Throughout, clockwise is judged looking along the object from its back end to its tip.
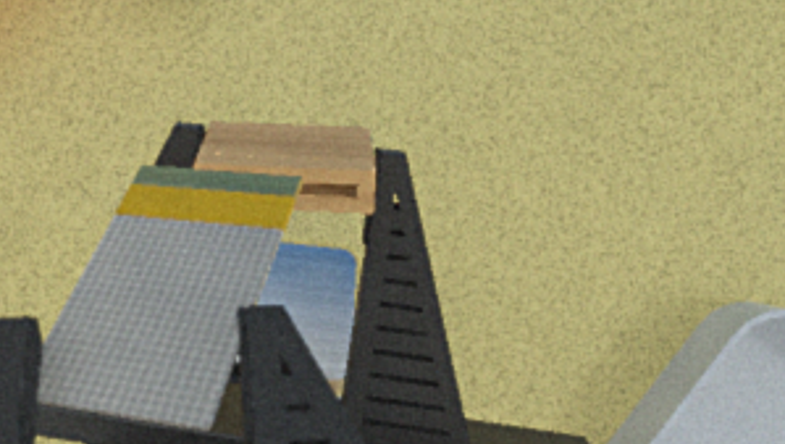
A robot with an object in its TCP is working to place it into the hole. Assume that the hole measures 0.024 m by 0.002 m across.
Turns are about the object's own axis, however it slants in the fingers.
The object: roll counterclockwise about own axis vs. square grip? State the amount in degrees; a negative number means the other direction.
10

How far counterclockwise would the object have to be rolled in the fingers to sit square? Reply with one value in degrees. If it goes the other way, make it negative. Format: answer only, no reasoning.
-10
